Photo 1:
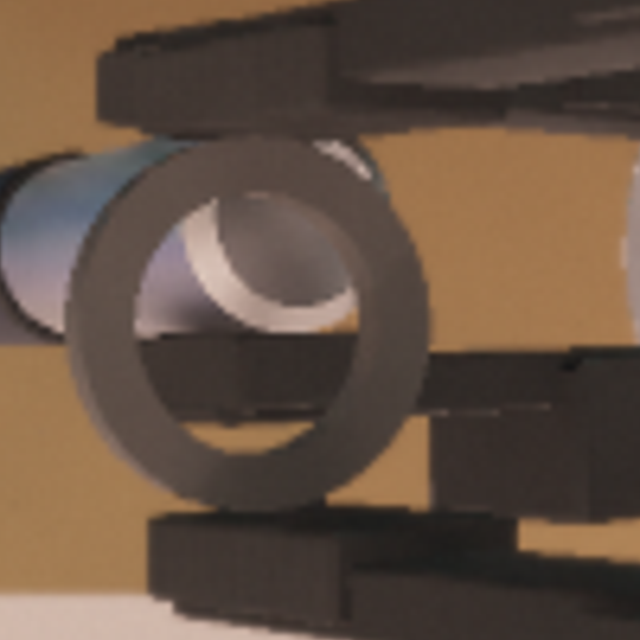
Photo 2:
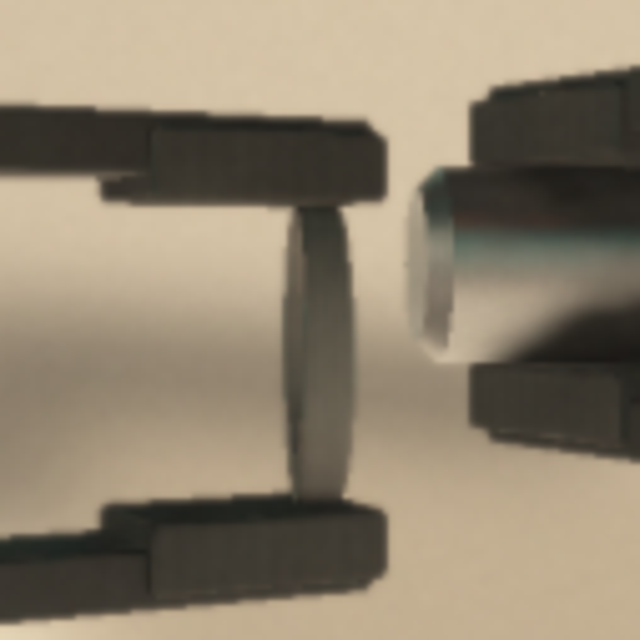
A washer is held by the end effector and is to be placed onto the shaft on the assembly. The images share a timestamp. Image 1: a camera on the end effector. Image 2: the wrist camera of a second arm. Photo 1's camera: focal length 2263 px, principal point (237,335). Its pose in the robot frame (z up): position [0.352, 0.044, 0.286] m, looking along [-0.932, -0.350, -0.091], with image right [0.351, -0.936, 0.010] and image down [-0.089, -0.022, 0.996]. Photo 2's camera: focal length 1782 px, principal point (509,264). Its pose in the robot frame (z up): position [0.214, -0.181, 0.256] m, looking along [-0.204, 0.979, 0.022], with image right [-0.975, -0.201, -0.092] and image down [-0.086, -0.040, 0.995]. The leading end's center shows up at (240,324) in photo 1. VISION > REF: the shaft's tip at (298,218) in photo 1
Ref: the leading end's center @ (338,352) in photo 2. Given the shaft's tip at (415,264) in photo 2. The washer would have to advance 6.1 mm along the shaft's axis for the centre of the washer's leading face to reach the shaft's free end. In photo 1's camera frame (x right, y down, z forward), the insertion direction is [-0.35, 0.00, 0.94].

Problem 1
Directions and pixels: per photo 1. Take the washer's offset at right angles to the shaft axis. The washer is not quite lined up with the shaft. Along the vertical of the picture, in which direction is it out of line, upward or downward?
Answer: Downward
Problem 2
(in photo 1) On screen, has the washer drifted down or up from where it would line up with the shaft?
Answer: Down
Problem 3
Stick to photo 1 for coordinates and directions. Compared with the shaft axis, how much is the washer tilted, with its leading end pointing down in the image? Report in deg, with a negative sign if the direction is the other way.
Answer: 0
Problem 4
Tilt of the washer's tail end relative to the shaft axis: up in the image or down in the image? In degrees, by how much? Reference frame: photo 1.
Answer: 0°
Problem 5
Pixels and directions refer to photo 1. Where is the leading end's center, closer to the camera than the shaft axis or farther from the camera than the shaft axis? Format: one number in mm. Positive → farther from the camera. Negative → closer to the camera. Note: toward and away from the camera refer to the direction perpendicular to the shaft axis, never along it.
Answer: -7.9
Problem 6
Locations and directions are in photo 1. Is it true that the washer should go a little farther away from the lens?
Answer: Yes
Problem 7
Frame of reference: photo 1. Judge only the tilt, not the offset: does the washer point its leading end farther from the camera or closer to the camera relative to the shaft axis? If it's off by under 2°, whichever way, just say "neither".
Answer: neither
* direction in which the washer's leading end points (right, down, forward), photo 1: [-0.35, 0.00, 0.94]
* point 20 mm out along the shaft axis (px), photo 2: (189,264)
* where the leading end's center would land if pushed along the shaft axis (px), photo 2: (403,351)
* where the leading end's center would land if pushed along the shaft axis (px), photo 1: (212,324)
